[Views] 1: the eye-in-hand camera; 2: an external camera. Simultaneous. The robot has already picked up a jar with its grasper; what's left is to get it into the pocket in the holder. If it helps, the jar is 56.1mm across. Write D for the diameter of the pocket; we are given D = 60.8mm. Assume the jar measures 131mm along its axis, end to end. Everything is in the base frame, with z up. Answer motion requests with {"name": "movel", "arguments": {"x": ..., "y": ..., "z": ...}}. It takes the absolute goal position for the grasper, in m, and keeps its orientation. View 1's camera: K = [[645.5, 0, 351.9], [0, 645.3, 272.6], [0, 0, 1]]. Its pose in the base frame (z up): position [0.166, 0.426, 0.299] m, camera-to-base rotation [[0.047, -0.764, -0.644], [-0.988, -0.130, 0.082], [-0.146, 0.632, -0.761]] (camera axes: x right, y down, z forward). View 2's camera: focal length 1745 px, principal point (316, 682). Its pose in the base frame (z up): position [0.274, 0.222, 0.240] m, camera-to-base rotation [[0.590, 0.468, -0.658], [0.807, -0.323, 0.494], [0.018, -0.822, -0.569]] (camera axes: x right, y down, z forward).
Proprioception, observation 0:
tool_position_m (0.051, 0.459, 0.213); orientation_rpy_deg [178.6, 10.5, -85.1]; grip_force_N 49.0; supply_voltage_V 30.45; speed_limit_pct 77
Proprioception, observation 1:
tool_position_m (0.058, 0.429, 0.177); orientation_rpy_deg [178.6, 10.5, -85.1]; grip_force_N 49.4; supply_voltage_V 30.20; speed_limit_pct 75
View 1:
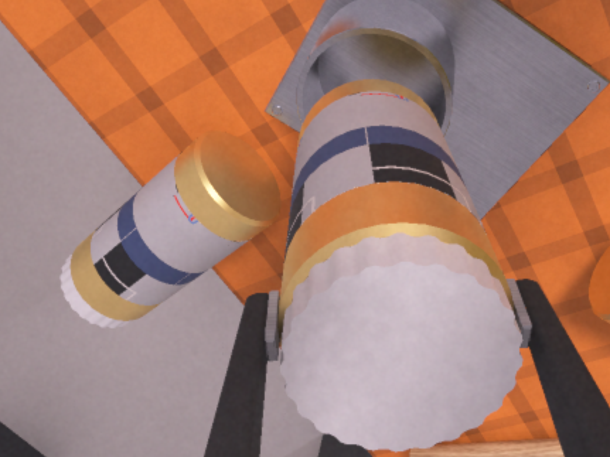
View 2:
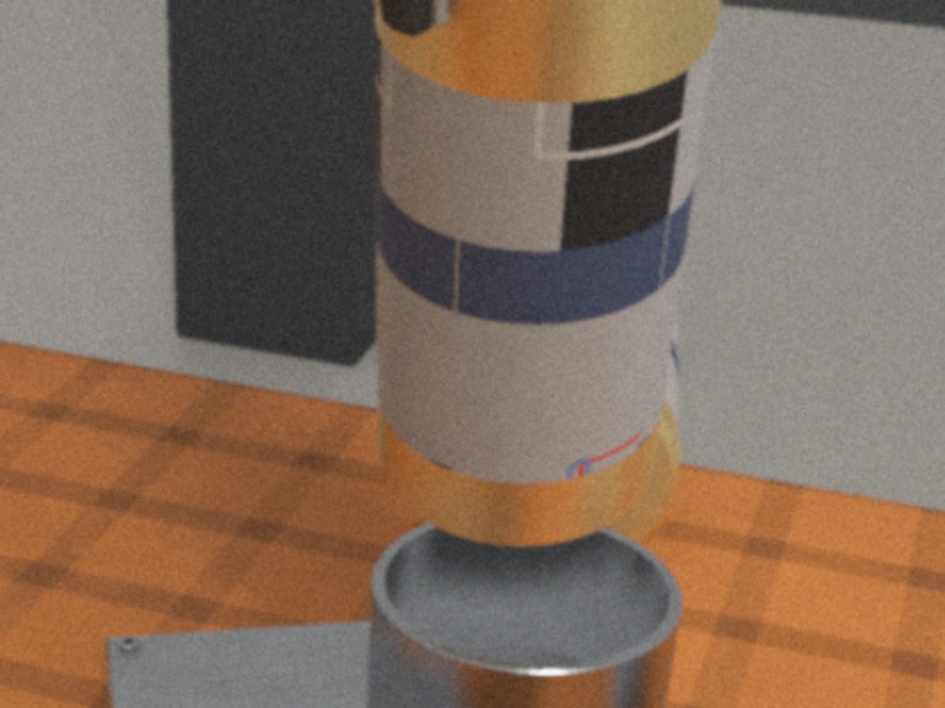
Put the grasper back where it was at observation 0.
{"name": "movel", "arguments": {"x": 0.051, "y": 0.459, "z": 0.213}}
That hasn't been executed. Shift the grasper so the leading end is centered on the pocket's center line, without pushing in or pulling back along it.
{"name": "movel", "arguments": {"x": 0.062, "y": 0.431, "z": 0.177}}
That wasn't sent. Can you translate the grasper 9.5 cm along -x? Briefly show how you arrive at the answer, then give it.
Now at (0.058, 0.429, 0.177)
Move by (-0.095, 0.000, 0.000)
x: 0.058 - 0.095 = -0.037
y: 0.429 + 0.000 = 0.429
z: 0.177 + 0.000 = 0.177
Answer: {"name": "movel", "arguments": {"x": -0.037, "y": 0.429, "z": 0.177}}
